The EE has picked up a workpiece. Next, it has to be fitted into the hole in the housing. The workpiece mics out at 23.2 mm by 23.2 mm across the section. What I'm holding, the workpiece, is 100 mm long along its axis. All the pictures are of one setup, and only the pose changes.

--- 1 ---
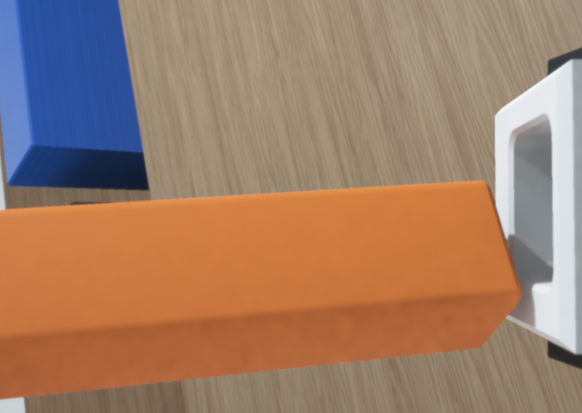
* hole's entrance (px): (528, 205)

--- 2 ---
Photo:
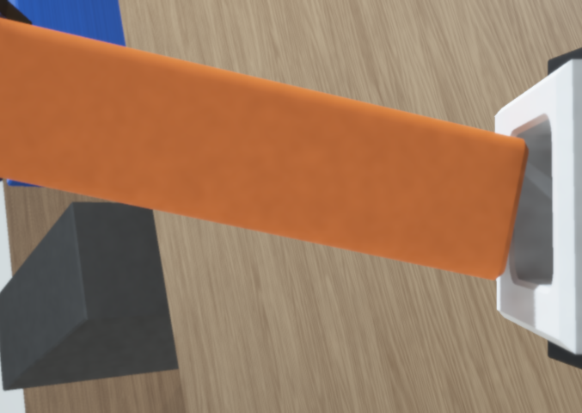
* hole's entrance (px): (528, 205)

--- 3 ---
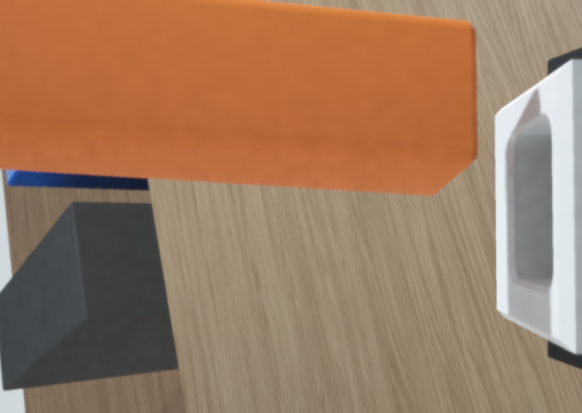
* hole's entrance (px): (528, 205)

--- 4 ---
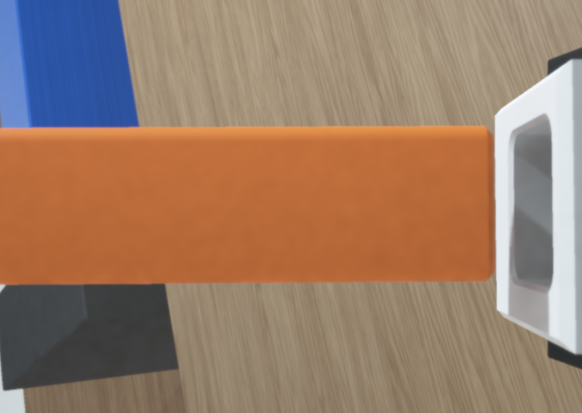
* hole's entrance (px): (528, 205)

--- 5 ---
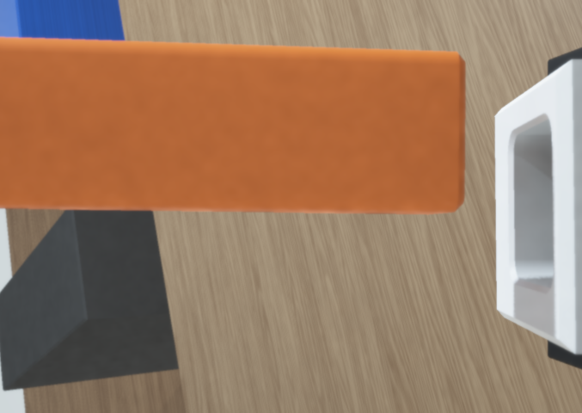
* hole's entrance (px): (528, 205)

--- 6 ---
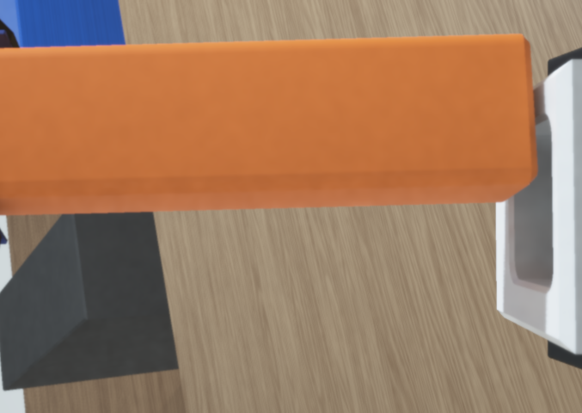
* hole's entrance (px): (528, 205)

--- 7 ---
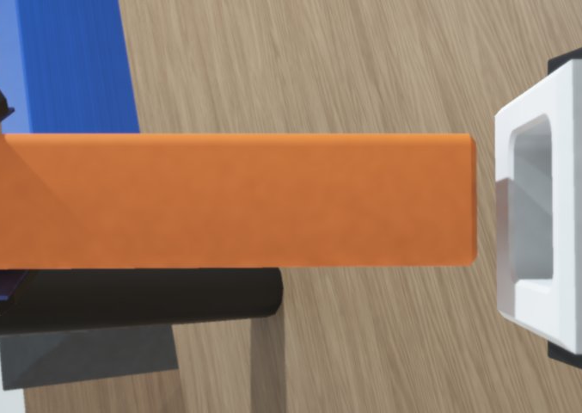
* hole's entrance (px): (528, 205)

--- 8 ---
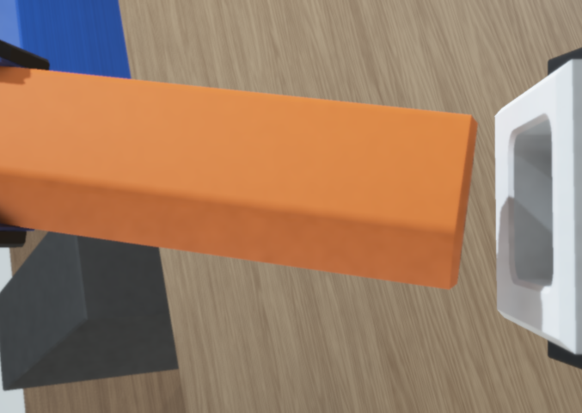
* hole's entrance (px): (528, 205)
